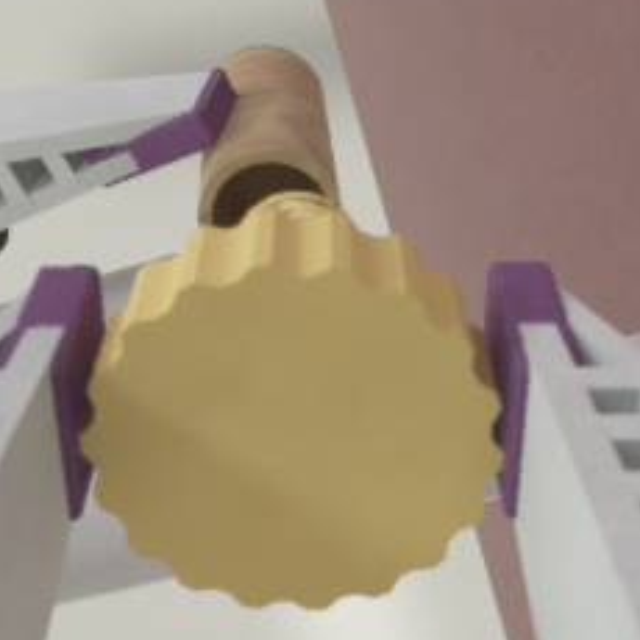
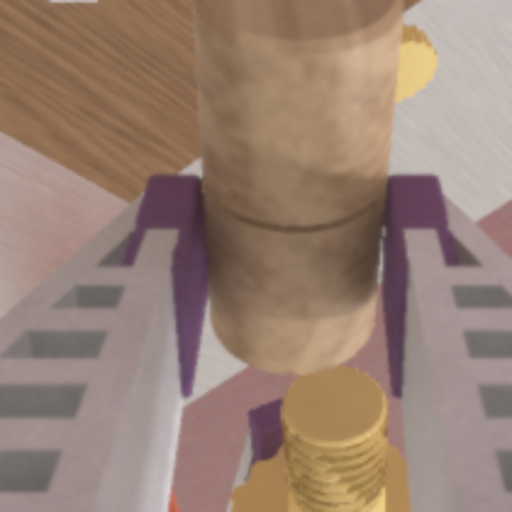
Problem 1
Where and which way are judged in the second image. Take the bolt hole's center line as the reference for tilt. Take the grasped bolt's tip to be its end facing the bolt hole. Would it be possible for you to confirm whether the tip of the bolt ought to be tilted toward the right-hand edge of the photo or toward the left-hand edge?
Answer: It ought to be tilted toward the right-hand edge.
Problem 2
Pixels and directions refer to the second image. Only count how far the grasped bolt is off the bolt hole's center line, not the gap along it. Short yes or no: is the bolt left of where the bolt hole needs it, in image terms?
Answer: No
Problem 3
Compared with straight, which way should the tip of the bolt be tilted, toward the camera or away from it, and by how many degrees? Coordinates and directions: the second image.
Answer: Toward the camera, 2°
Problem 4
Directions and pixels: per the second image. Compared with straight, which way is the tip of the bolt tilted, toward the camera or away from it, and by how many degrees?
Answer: Away from the camera, 2°
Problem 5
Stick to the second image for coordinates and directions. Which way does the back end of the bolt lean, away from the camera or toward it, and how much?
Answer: Toward the camera, 2 degrees.
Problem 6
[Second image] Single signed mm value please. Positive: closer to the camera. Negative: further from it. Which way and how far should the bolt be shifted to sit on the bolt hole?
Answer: 7
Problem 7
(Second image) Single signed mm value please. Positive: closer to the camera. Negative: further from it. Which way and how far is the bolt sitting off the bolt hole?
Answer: -7
